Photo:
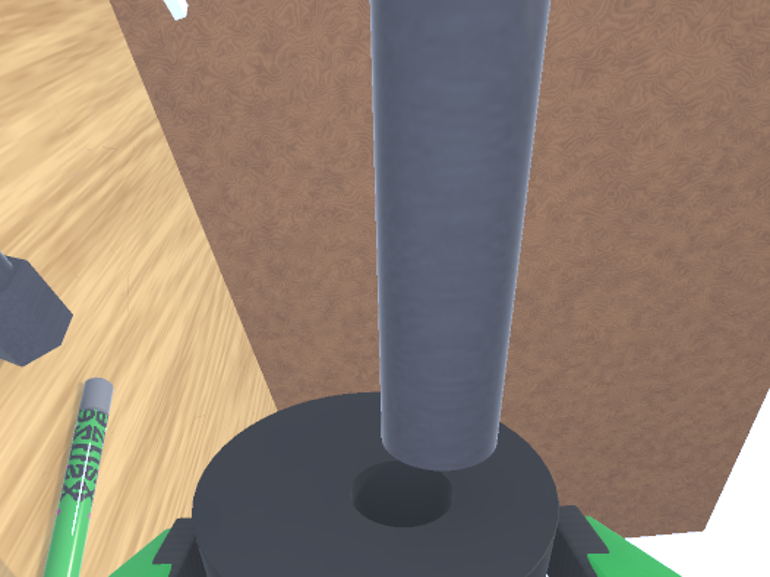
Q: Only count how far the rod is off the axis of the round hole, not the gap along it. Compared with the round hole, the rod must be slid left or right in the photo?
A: Left
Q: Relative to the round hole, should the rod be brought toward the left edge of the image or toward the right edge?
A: It should be brought toward the left edge.
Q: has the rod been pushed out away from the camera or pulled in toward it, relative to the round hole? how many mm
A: pulled in toward the camera, 2 mm
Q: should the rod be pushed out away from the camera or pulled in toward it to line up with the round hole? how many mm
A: pushed out away from the camera, 2 mm
